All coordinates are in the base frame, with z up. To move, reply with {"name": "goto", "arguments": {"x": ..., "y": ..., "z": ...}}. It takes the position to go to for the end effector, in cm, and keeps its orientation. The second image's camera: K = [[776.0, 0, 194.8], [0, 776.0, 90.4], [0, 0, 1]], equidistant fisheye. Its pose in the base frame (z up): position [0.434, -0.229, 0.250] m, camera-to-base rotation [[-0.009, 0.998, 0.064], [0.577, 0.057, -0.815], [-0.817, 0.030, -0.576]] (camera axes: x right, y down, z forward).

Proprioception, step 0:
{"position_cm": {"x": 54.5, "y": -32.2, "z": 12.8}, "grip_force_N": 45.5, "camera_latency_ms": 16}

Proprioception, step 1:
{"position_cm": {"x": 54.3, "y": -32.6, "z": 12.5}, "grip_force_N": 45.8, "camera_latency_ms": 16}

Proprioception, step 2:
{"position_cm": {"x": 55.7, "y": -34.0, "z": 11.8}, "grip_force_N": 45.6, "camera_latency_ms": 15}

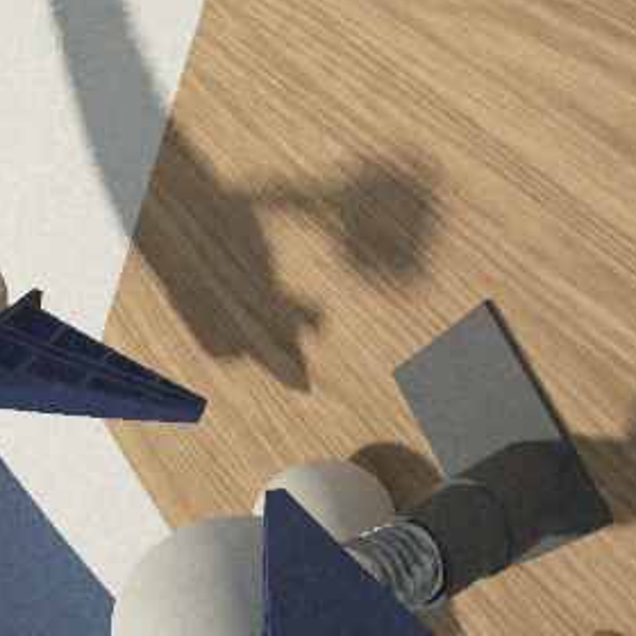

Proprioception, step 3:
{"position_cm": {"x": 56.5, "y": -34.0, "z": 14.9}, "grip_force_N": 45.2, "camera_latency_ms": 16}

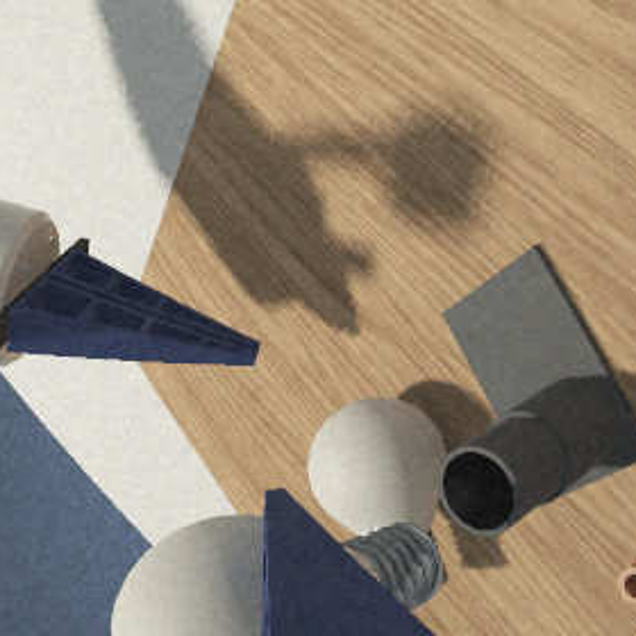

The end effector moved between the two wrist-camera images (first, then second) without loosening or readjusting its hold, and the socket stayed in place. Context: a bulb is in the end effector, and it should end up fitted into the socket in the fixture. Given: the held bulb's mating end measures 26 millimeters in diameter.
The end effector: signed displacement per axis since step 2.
{"x": 0.8, "y": 0.0, "z": 3.1}
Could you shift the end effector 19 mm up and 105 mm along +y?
{"name": "goto", "arguments": {"x": 56.5, "y": -23.5, "z": 16.8}}
